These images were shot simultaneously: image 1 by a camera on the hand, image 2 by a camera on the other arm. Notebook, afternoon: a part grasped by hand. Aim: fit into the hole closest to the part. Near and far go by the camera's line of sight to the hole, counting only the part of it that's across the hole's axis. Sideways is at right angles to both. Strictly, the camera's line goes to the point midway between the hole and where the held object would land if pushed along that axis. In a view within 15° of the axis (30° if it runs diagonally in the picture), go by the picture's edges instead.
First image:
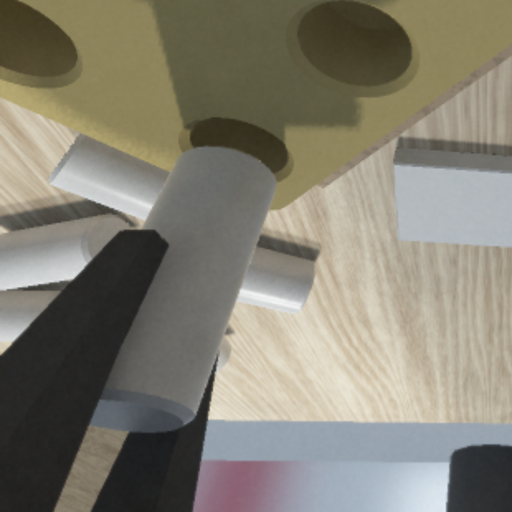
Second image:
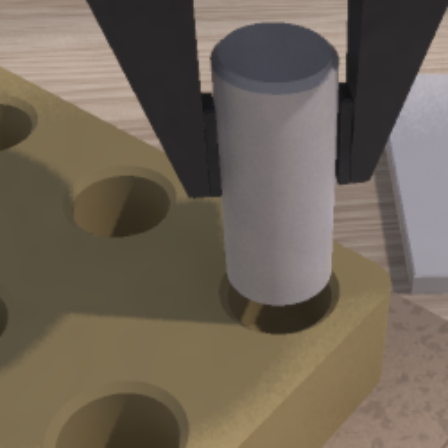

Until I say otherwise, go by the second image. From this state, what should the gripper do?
It's lined up and straight, so slide it straight in.
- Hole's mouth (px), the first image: (237, 154)
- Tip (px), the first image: (229, 171)
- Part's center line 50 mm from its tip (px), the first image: (127, 407)
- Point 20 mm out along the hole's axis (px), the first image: (205, 227)
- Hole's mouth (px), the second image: (279, 289)
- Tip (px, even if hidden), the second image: (279, 272)
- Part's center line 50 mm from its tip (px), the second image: (275, 59)
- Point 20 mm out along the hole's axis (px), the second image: (278, 218)
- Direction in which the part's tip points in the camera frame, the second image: [-0.07, 0.69, 0.72]
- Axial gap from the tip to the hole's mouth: 5.3 mm
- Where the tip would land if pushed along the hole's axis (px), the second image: (279, 289)
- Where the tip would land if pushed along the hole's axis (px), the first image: (237, 154)
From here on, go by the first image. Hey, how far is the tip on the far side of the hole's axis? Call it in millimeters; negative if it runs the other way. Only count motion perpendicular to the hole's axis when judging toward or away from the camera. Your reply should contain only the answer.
0.0
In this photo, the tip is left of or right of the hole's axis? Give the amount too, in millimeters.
0.0 mm
